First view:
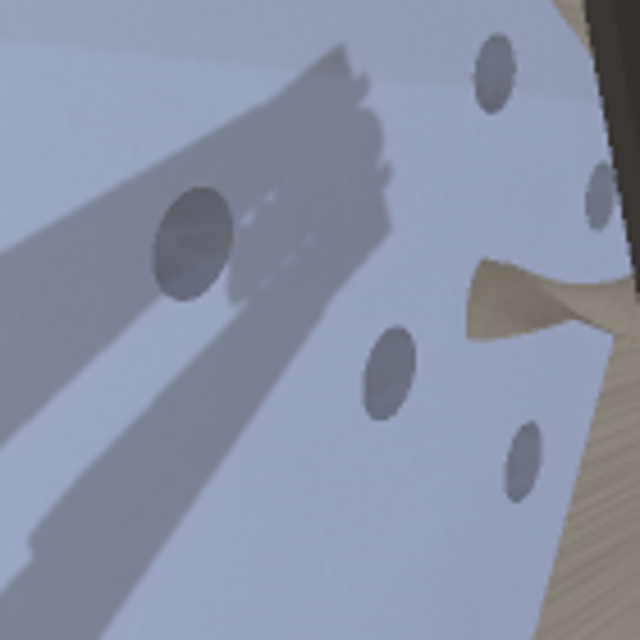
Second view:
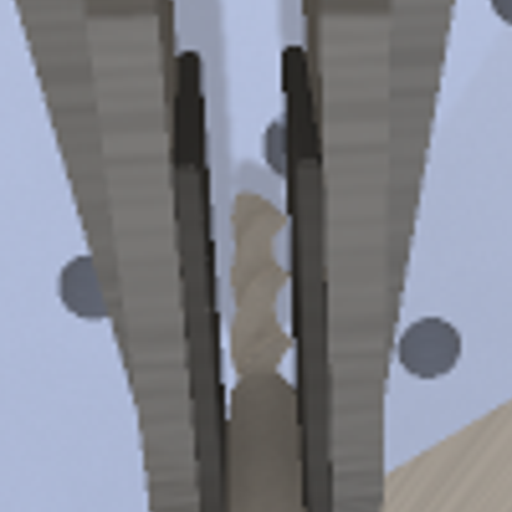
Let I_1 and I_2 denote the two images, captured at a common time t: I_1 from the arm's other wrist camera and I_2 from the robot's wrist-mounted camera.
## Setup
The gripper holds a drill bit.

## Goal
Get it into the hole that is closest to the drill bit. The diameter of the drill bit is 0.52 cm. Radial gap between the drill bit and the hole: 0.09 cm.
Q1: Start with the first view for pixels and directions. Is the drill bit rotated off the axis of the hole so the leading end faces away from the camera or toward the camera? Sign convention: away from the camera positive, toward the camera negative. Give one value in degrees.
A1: -1
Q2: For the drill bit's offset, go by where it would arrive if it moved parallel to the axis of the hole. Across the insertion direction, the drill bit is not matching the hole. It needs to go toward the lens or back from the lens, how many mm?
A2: Toward the lens, 2.9 mm.
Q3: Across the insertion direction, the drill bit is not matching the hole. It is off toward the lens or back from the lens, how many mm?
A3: Back from the lens, 2.9 mm.
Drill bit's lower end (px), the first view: (476, 299)
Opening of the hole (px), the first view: (194, 243)
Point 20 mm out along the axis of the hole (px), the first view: (512, 248)
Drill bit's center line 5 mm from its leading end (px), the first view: (554, 301)
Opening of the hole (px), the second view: (297, 145)
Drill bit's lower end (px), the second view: (259, 209)
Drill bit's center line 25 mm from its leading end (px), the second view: (261, 323)
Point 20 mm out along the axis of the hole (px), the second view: (306, 217)
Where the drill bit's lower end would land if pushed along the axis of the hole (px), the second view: (255, 150)
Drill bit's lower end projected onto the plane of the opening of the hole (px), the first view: (215, 295)
